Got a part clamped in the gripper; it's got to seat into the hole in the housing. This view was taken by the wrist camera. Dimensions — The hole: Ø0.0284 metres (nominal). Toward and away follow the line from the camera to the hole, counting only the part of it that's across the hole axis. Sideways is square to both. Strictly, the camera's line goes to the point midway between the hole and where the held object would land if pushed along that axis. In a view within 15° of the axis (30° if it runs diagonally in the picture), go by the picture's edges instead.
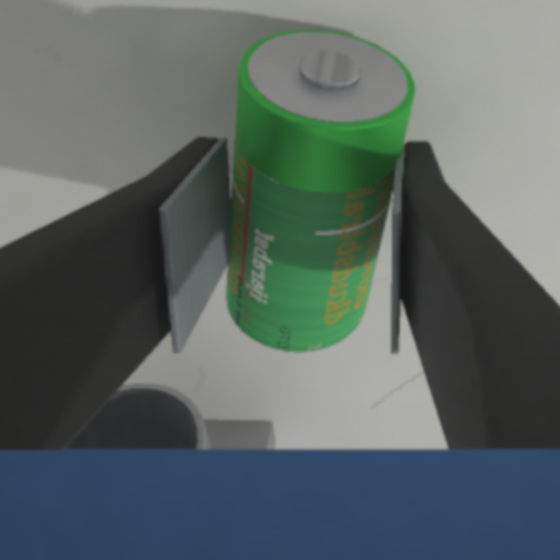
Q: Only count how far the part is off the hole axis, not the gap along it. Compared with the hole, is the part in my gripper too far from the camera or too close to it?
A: It's too far from the camera.
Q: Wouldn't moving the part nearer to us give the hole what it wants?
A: Yes
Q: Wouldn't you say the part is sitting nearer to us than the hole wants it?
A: No
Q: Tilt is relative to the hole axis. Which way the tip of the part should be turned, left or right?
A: It should be turned to the right.
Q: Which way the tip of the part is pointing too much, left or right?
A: It points too much to the left.
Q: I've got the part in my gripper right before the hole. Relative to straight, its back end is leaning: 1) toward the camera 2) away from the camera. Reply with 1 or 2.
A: 1
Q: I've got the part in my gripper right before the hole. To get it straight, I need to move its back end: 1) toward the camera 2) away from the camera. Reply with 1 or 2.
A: 2
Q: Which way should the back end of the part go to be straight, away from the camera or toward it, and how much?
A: Away from the camera, 4 degrees.
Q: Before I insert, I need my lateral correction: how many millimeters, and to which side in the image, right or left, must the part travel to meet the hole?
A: 37.1 mm, left
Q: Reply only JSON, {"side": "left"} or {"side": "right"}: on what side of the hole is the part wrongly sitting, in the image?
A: {"side": "right"}
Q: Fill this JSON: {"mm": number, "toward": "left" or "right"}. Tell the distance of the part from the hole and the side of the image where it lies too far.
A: {"mm": 37.1, "toward": "right"}
